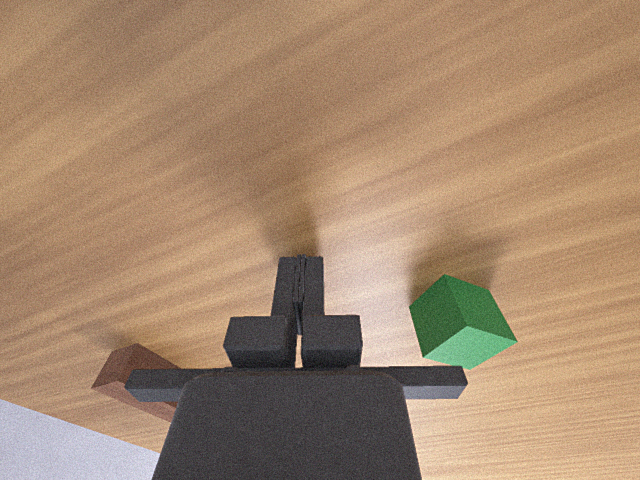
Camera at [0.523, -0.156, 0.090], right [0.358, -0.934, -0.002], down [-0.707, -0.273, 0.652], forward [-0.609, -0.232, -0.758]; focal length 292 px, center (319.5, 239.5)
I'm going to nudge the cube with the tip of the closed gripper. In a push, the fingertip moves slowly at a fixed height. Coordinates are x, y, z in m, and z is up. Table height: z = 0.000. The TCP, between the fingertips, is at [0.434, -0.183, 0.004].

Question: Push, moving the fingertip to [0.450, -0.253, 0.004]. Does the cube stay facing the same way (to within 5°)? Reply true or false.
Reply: false

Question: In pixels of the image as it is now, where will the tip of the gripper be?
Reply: [460, 287]

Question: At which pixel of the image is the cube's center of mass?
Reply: [457, 322]

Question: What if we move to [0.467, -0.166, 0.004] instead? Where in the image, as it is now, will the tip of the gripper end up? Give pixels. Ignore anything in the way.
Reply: [290, 199]

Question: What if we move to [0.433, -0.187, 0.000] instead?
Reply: [312, 270]

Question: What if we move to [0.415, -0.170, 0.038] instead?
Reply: [250, 363]
